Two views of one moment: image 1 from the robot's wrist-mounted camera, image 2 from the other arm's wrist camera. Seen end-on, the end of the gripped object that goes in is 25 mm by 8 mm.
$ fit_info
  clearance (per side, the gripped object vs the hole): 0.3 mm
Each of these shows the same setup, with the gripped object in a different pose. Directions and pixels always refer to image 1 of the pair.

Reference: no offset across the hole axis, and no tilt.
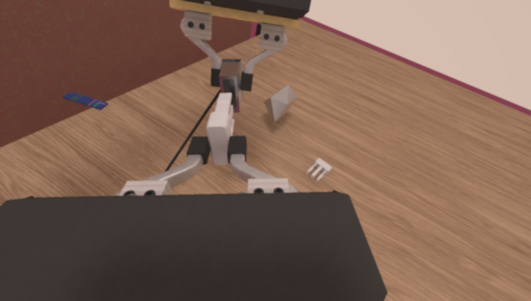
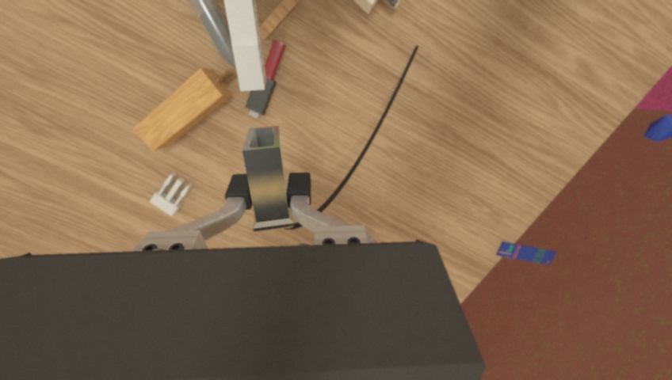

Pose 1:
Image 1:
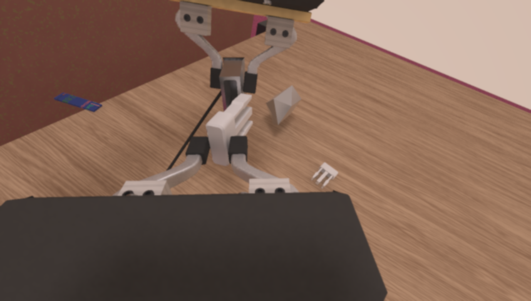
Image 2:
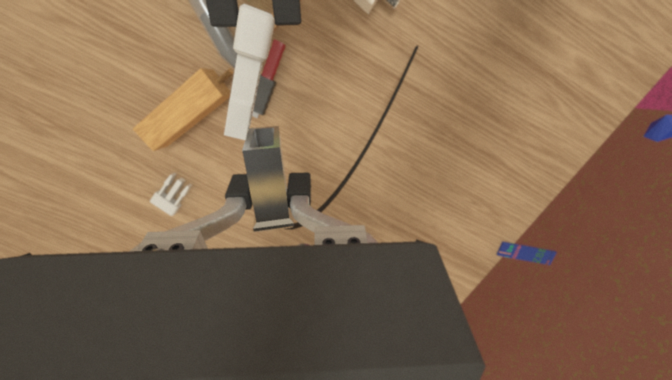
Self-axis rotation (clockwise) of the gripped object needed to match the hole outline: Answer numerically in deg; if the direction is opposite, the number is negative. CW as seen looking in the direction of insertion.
0

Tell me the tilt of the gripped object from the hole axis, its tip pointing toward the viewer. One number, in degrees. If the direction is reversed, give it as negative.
4

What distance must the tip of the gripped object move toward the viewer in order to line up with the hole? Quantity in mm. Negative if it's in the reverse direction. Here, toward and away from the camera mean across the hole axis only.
5.6

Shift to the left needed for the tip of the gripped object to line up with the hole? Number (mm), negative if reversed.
11.1

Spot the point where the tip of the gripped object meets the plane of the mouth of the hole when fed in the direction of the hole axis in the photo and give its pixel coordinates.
(247, 108)

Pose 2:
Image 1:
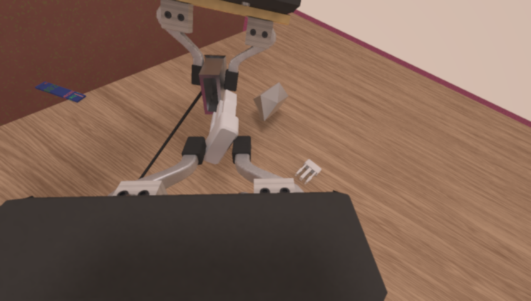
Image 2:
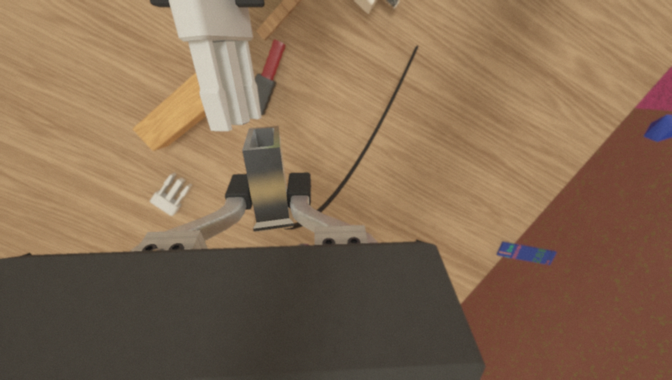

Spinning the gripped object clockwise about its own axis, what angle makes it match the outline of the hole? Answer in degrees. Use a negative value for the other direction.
-29

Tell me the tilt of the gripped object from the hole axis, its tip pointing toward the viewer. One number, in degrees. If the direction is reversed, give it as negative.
2

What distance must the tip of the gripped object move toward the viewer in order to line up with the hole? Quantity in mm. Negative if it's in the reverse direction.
1.2

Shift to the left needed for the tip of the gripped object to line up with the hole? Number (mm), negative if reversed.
9.8

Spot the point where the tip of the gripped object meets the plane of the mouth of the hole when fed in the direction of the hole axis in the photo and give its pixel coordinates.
(225, 101)
